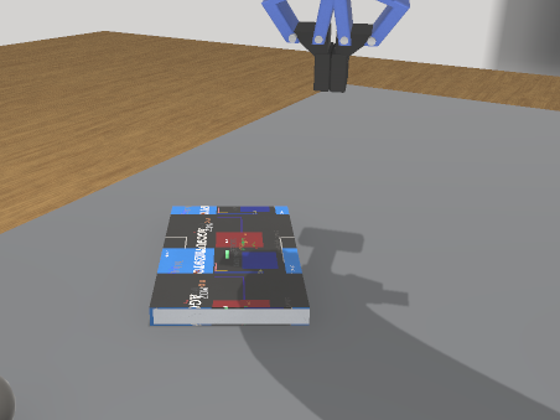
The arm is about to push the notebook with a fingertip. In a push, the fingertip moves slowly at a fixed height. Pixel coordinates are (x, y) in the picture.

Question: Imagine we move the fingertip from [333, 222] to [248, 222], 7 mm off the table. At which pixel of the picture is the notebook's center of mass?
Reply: [229, 256]

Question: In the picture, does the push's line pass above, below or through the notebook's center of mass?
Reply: Above it

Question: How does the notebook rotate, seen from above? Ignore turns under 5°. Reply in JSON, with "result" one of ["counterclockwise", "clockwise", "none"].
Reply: {"result": "counterclockwise"}
